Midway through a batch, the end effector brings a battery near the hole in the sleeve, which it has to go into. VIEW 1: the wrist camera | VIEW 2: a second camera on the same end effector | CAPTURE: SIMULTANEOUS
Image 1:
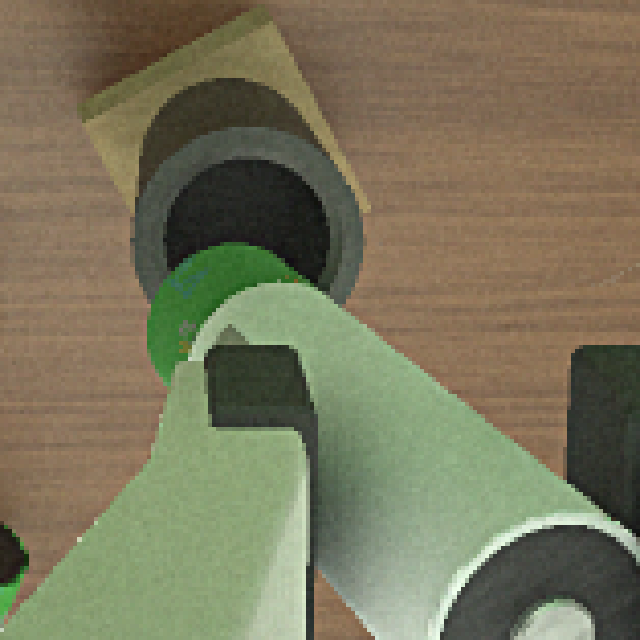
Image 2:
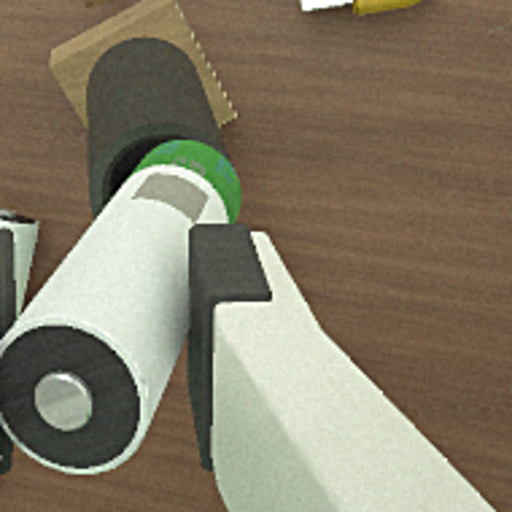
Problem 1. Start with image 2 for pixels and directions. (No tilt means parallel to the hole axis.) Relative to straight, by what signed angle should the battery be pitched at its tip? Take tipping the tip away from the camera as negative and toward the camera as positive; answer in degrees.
+8°
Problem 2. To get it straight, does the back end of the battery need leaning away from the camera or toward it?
Away from the camera
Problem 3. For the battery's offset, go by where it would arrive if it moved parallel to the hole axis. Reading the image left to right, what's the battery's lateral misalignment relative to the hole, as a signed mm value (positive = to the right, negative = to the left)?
+4 mm
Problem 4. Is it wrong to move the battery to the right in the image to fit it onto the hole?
Yes
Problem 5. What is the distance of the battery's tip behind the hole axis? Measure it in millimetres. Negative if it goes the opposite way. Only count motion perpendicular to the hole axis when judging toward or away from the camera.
-5
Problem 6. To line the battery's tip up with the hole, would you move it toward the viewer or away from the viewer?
Away
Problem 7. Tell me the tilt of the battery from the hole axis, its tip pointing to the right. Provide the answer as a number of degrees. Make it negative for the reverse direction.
16
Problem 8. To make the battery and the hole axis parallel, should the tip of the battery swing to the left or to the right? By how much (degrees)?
Left, 16 degrees
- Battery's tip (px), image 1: (225, 324)
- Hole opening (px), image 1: (247, 242)
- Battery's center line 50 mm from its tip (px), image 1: (443, 535)
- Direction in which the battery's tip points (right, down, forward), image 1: [-0.30, -0.25, 0.92]
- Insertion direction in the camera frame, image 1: [0.00, -0.18, 0.98]
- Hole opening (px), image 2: (162, 191)
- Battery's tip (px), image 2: (187, 191)
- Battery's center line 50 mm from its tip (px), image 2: (104, 331)
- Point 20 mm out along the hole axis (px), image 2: (172, 244)
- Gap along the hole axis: 13 mm
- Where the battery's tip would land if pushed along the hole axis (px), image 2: (179, 160)
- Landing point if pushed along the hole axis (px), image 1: (220, 294)
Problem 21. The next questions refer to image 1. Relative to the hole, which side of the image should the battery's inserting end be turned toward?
Right
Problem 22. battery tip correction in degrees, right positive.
18
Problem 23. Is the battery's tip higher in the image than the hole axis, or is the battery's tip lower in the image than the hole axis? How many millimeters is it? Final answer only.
Lower, 6 mm
